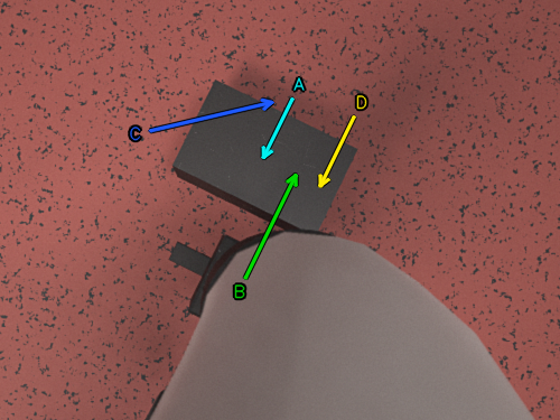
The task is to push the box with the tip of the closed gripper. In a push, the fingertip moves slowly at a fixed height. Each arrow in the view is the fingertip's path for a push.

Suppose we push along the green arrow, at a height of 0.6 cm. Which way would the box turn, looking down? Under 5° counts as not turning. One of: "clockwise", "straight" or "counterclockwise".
counterclockwise
